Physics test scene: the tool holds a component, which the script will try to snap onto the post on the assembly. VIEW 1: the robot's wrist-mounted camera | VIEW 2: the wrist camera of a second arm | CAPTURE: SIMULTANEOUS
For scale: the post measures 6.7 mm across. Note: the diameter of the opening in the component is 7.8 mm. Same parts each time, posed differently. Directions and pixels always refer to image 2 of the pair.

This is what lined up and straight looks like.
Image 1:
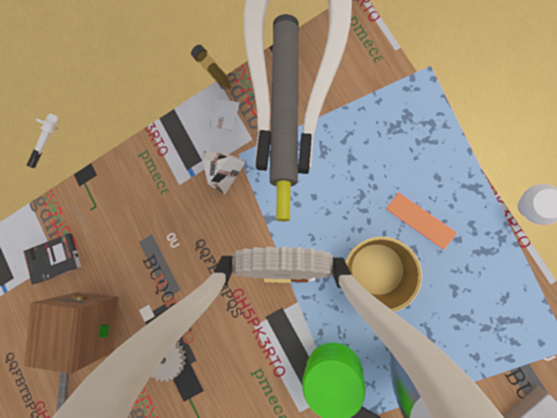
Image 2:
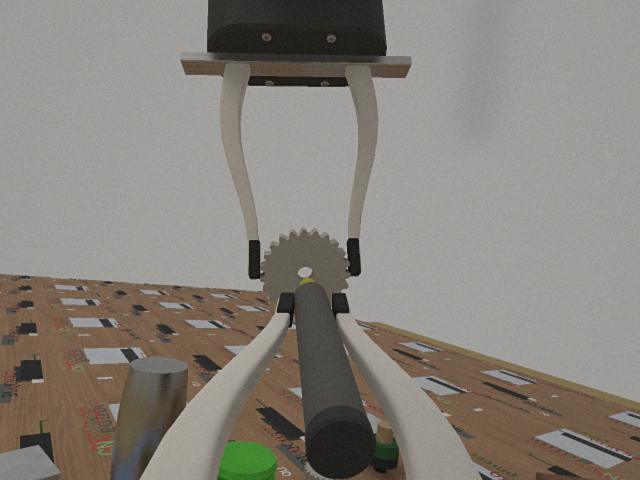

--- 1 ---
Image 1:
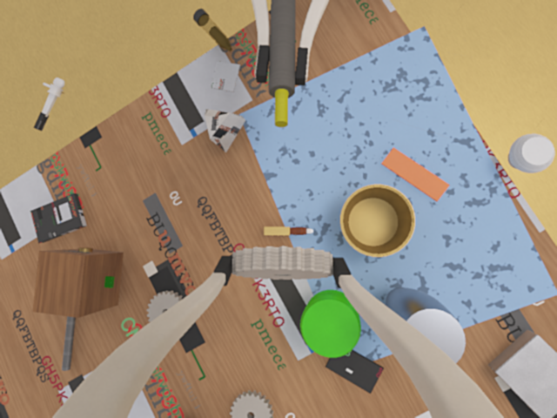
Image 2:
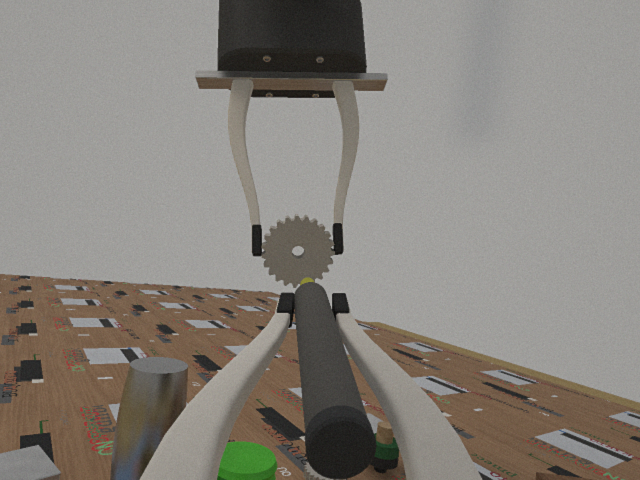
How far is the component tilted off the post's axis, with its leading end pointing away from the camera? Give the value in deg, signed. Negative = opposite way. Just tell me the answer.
0.3

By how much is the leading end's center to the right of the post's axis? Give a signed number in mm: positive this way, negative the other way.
-1.6

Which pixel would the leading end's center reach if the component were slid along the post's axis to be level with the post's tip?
[304, 284]

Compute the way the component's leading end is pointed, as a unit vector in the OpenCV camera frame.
[0.09, 0.20, -0.98]

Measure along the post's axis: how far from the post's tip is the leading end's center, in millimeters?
64.9 mm

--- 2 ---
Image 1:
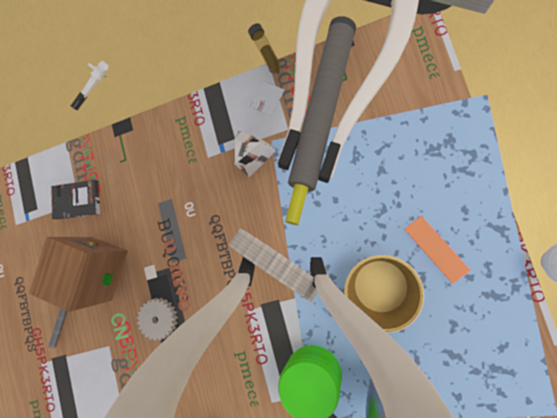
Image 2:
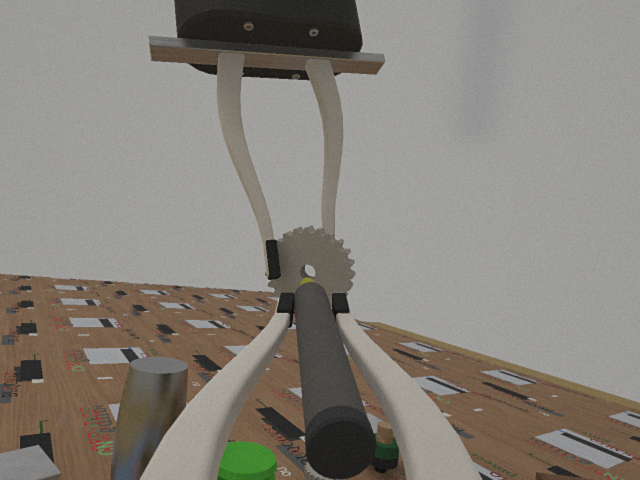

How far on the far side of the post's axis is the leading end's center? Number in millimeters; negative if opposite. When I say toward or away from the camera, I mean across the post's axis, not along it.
-0.9

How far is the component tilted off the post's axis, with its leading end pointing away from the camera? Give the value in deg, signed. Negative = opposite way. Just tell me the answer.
-7.0

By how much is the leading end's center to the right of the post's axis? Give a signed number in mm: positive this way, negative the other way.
1.1

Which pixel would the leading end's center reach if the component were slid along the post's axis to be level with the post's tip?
[309, 282]

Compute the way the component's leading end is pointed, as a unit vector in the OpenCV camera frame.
[-0.25, 0.14, -0.96]

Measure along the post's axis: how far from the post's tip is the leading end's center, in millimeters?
16.1 mm

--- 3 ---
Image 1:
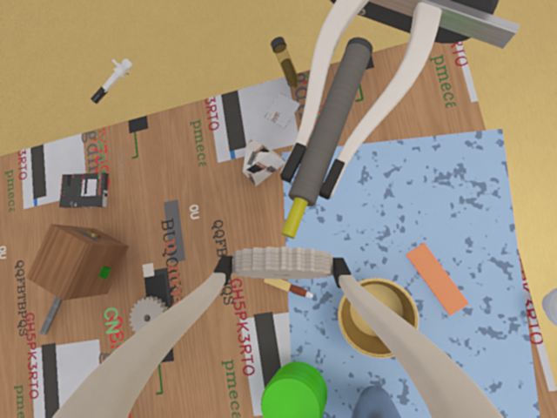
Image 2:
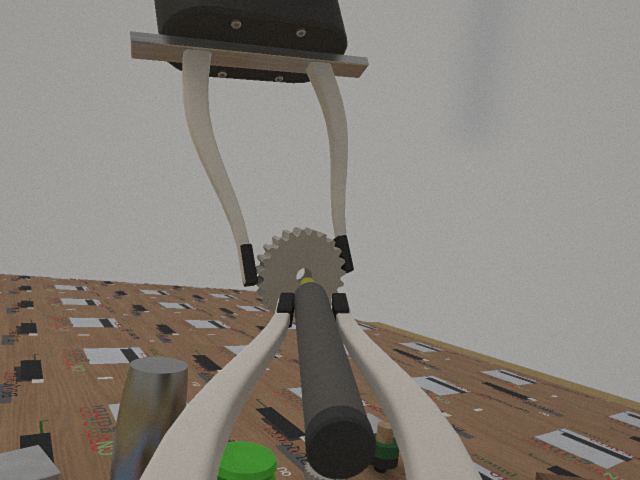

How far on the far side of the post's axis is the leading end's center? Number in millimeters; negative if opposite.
-1.4

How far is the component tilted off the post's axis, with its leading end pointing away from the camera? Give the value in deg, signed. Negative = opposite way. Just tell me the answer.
3.9

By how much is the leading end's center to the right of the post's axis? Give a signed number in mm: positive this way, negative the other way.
-0.7

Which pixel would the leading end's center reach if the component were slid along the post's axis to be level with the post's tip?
[305, 281]

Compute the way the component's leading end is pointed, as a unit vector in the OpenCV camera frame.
[0.42, 0.18, -0.89]

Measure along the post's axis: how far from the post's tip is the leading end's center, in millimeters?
9.2 mm
